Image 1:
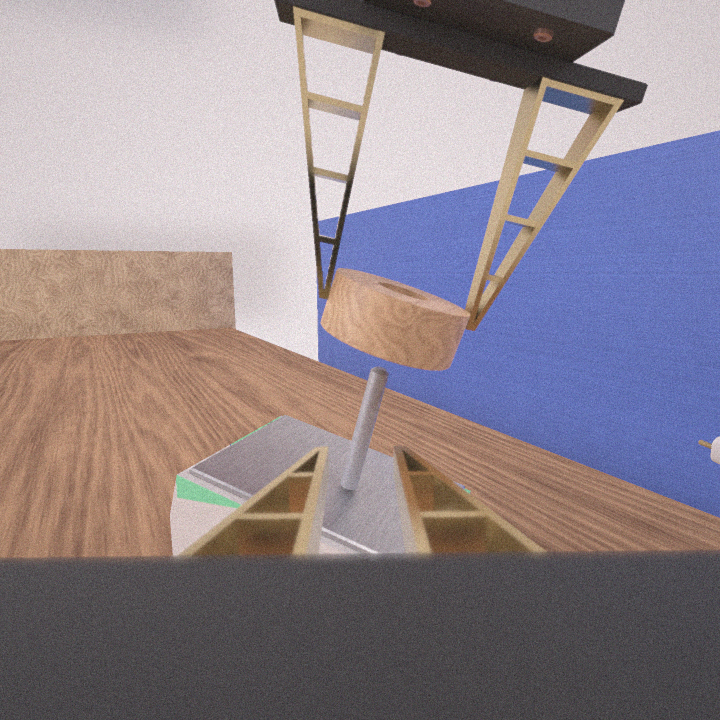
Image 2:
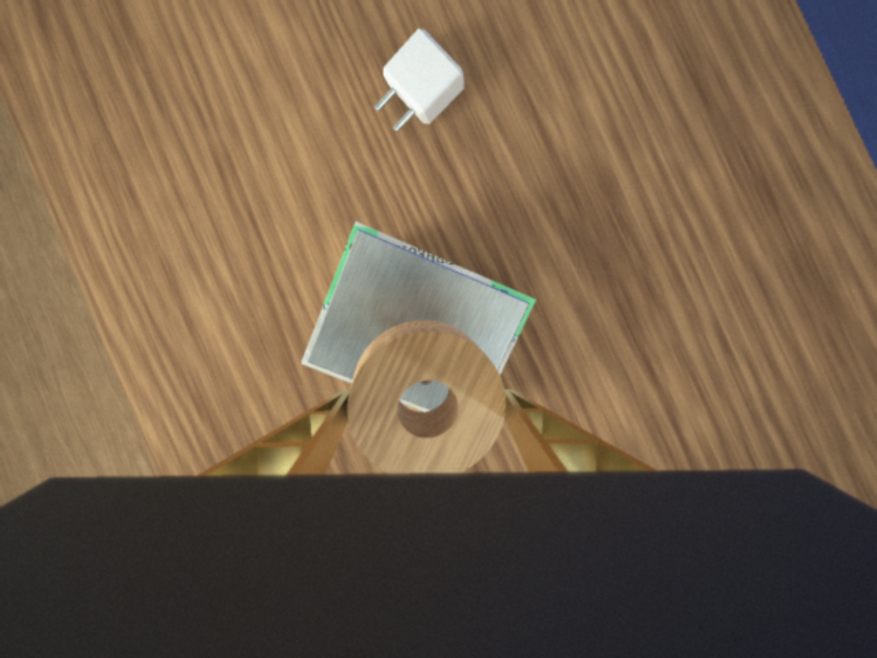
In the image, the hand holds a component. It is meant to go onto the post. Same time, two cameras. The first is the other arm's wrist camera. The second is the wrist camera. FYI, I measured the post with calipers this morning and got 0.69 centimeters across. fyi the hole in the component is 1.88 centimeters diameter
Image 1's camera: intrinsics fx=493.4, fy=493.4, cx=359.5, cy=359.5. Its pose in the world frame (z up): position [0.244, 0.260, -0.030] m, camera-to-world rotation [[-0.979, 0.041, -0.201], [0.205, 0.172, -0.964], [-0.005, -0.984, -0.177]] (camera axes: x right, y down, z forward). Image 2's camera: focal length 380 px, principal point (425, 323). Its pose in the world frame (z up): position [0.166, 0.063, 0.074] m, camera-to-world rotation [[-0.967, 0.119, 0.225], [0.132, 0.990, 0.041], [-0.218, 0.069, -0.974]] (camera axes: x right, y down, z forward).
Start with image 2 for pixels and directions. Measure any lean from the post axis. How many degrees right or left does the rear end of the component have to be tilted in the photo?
4° left.
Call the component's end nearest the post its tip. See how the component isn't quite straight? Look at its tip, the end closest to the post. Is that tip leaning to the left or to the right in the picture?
Left
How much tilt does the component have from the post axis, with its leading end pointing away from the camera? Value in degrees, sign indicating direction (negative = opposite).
-1
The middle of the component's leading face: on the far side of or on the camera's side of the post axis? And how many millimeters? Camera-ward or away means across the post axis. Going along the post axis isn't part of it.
0.1 mm to the far side
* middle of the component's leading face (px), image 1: (385, 342)
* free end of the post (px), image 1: (380, 368)
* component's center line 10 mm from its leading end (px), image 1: (394, 316)
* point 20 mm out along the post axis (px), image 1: (395, 315)
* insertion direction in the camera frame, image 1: [-0.24, 0.93, 0.26]
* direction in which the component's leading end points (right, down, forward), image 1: [-0.31, 0.91, 0.27]
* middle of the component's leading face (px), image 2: (422, 387)
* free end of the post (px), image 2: (424, 378)
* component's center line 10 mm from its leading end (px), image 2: (425, 398)
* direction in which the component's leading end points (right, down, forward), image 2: [-0.09, -0.19, 0.98]
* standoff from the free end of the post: 9.8 mm
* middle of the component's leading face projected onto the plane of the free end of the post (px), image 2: (422, 378)
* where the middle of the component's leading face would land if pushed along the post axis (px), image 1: (378, 367)
